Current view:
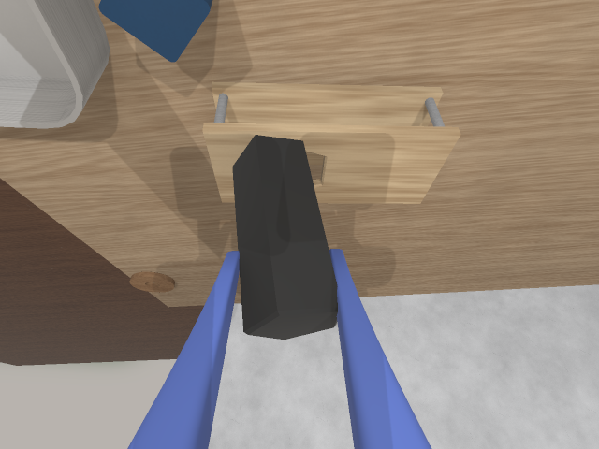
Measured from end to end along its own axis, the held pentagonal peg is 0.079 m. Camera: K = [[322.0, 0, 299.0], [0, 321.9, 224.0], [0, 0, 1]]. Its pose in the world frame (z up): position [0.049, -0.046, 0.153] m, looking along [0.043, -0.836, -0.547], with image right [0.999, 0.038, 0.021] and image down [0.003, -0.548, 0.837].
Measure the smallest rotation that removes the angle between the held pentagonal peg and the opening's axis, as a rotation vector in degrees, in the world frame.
[-1, -8, 0]
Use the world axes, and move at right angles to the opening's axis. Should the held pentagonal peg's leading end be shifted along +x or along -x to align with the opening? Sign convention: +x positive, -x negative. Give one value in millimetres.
+12.0
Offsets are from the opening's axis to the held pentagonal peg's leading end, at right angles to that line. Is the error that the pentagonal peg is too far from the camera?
No
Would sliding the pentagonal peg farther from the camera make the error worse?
No
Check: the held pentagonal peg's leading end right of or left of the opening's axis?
left
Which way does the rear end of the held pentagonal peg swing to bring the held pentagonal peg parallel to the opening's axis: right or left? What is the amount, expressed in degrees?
8 degrees left
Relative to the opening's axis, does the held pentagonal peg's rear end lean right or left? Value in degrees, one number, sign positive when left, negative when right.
-8
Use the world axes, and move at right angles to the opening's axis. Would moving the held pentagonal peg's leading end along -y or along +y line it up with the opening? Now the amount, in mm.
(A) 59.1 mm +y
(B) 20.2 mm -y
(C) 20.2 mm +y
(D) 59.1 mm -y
B
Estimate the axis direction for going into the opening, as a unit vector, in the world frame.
[0.00, 0.00, -1.00]
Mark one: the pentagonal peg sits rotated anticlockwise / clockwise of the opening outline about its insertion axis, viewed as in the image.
anticlockwise
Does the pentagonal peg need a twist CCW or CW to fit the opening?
It needs a 2° twist CW.
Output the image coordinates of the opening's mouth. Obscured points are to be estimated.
(295, 171)
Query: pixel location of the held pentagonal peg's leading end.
(271, 159)
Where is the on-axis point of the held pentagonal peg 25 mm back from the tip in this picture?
(278, 201)
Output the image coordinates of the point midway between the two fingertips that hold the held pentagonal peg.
(285, 253)
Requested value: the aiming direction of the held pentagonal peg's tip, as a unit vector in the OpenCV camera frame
[-0.16, -0.84, 0.52]
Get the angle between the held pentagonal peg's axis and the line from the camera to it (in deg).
46
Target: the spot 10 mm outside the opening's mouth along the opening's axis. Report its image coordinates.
(295, 185)
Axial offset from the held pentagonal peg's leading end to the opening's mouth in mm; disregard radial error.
11.0 mm
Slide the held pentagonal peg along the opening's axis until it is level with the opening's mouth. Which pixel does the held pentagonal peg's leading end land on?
(272, 143)
